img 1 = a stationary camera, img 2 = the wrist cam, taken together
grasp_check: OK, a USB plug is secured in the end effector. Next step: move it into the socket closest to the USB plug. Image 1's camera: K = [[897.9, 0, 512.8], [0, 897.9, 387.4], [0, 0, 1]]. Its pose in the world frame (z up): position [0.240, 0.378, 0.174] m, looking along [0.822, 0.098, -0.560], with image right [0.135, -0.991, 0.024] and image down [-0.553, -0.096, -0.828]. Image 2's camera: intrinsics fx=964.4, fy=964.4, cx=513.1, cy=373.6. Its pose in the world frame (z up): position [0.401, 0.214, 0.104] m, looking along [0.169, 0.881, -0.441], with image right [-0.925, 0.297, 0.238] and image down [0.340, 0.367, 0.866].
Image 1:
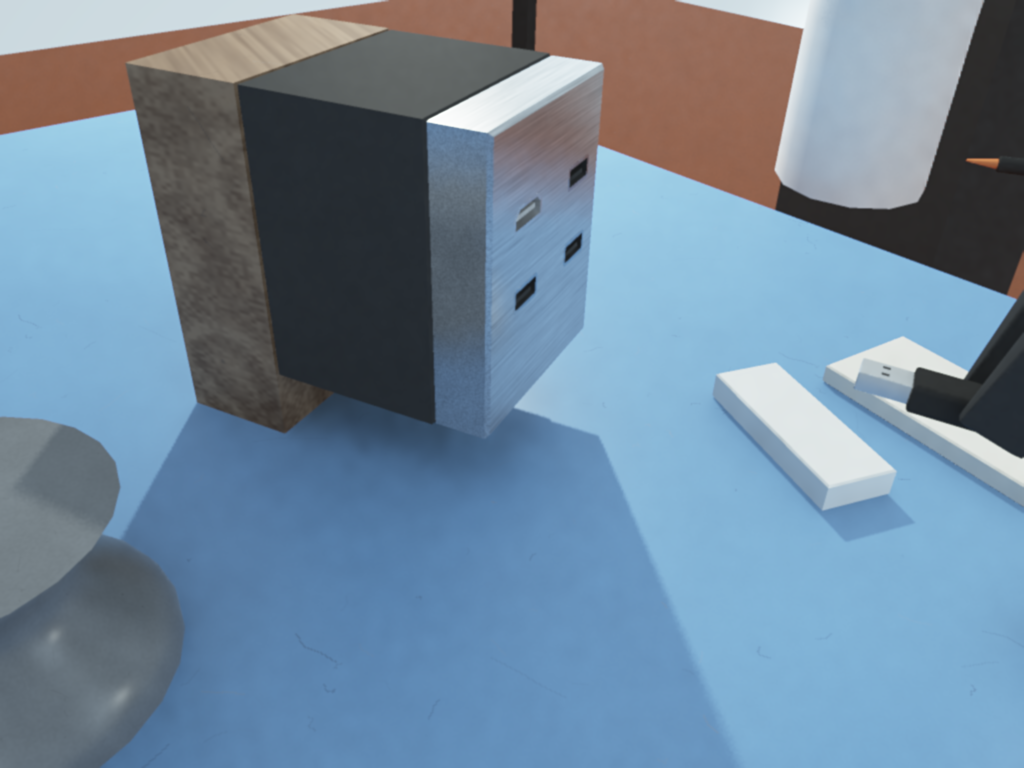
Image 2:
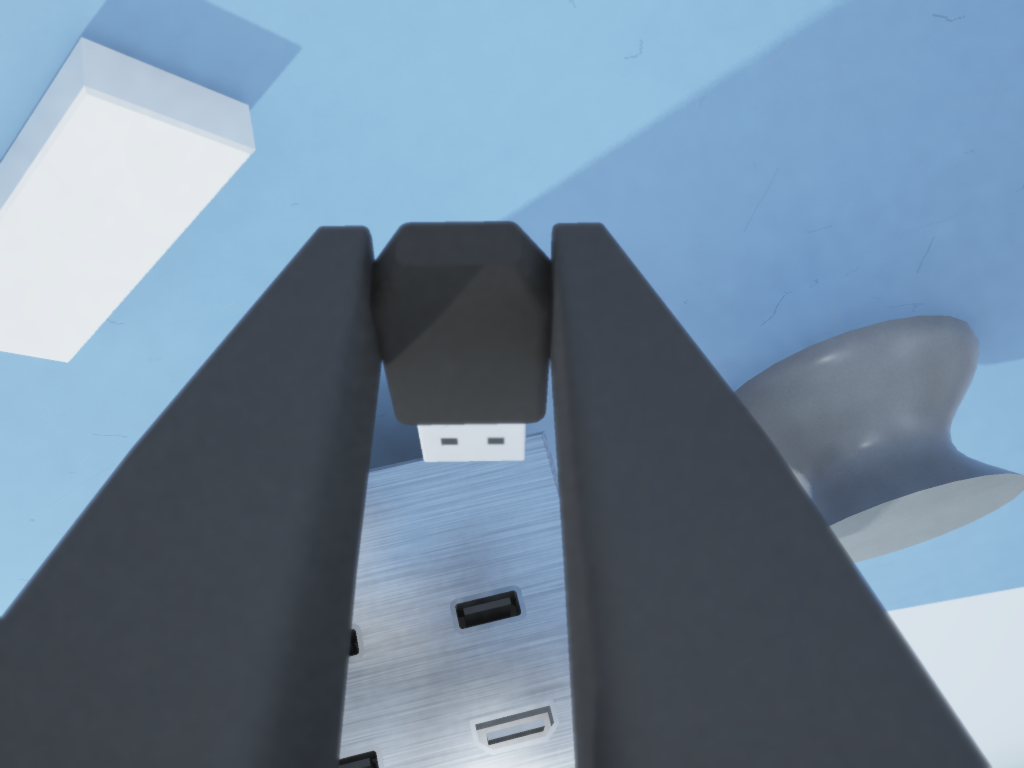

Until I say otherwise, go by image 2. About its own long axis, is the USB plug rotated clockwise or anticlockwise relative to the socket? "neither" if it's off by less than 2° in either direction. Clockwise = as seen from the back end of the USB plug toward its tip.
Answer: Clockwise

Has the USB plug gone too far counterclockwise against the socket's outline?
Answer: No

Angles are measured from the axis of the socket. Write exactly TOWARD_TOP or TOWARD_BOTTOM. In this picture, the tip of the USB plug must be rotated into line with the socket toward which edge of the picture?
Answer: TOWARD_TOP

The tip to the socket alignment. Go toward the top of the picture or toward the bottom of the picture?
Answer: Up
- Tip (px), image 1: (858, 372)
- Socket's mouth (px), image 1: (525, 293)
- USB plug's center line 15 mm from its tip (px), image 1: (924, 392)
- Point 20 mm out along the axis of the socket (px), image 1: (594, 310)
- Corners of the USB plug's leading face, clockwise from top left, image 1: (863, 357), (859, 371), (853, 389), (857, 374)
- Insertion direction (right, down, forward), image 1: [-0.90, -0.27, 0.36]
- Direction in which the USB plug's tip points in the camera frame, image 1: [-0.89, -0.30, 0.33]
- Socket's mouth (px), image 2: (488, 609)
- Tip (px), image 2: (474, 444)
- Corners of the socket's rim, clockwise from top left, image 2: (454, 604), (515, 589), (521, 614), (460, 629)
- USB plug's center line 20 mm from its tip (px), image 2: (467, 360)
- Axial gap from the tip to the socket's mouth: 86.9 mm
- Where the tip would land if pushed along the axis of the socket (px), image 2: (483, 614)
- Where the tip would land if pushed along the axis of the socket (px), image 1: (527, 289)

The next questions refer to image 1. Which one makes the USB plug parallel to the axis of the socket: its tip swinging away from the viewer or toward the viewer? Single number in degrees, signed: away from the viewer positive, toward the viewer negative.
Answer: 1.4
